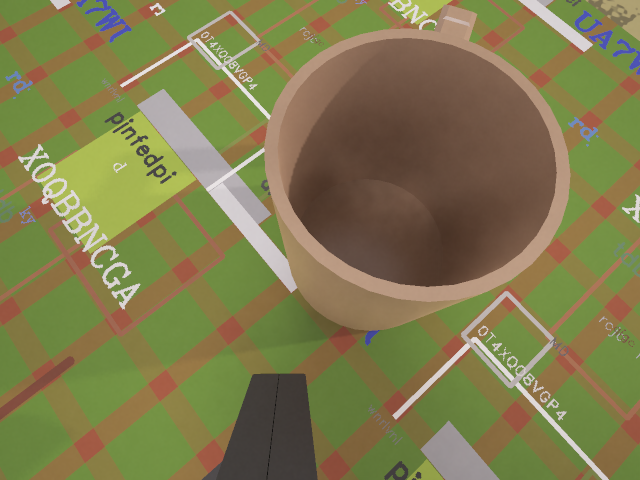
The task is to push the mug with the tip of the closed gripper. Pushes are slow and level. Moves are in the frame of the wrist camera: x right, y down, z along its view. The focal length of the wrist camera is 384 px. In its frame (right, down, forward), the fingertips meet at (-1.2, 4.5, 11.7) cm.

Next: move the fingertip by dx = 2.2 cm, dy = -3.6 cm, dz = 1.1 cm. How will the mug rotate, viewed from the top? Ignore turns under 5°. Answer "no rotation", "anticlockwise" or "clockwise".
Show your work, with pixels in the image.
The push goes from (280, 387) to (351, 267).
In the image, it goes mostly up.
The center of mass is at (386, 207). Projected to the push's height, it's at (395, 188).
The push's line passes through the center of mass.
Pushing up, through the center of mass, slides it with almost no turn.
Answer: no rotation

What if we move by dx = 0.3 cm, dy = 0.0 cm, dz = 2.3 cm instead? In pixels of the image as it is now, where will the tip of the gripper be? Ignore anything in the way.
(295, 363)
